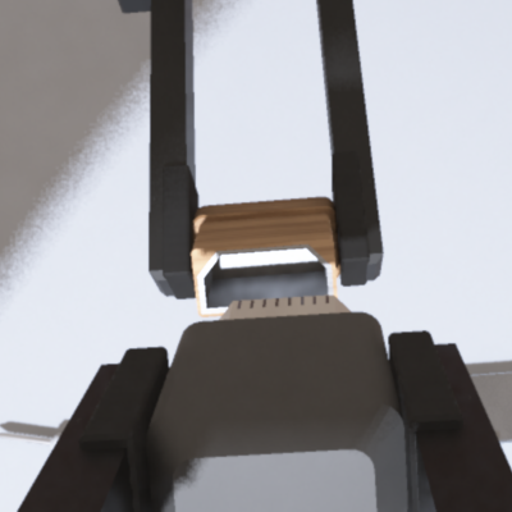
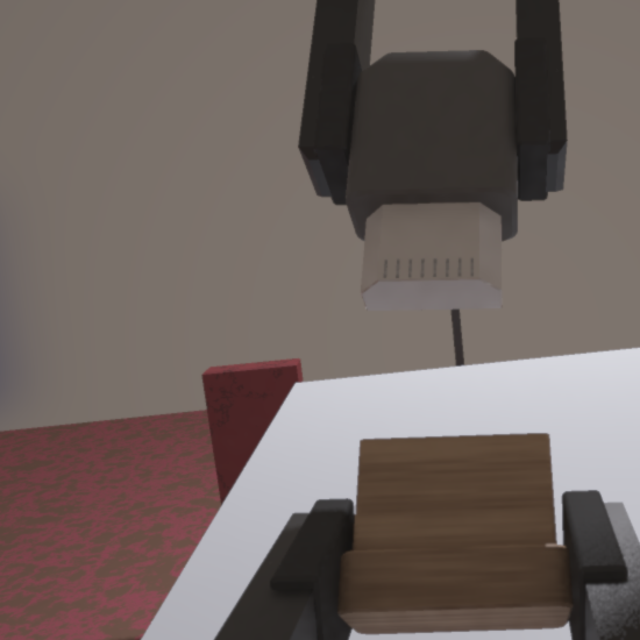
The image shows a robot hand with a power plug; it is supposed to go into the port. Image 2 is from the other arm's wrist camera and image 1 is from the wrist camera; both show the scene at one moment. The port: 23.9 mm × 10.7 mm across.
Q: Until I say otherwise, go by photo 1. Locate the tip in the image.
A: (285, 326)

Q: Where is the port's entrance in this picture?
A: (265, 278)

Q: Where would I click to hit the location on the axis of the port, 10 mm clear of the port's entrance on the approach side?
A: (264, 299)

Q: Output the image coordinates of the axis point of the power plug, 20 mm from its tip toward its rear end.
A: (282, 382)

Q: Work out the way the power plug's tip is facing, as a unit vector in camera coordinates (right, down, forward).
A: [0.01, -0.18, 0.98]

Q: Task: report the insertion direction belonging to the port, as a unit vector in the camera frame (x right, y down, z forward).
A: [-0.02, -0.22, 0.97]

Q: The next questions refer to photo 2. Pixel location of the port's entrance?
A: (457, 453)

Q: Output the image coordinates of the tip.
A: (431, 295)

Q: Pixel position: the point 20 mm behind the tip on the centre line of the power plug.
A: (434, 197)

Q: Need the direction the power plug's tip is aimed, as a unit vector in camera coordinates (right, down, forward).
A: [0.00, 0.89, -0.45]

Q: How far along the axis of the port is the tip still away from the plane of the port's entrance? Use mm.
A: 27 mm

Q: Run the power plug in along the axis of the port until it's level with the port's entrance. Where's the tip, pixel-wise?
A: (429, 449)

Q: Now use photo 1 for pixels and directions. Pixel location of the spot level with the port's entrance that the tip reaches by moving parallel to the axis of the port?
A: (285, 266)

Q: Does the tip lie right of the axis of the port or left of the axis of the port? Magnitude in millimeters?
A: 4 mm right

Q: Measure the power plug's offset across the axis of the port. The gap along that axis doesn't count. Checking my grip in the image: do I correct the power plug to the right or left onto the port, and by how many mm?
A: Left, 4 mm

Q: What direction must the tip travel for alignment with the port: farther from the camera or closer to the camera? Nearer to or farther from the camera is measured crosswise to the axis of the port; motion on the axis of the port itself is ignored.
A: Farther

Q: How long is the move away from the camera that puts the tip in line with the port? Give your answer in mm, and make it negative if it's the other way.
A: 3

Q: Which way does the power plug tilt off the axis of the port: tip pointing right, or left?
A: Right

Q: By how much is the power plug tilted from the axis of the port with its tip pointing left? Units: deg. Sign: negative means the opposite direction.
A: -2

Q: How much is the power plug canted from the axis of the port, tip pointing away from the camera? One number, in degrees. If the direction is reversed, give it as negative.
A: 3

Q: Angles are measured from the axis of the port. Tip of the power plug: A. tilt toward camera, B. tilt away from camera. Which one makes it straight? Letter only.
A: A

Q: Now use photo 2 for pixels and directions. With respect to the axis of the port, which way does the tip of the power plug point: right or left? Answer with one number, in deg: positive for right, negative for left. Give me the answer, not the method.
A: -1

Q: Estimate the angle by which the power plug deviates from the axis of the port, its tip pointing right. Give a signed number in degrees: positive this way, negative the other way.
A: -1
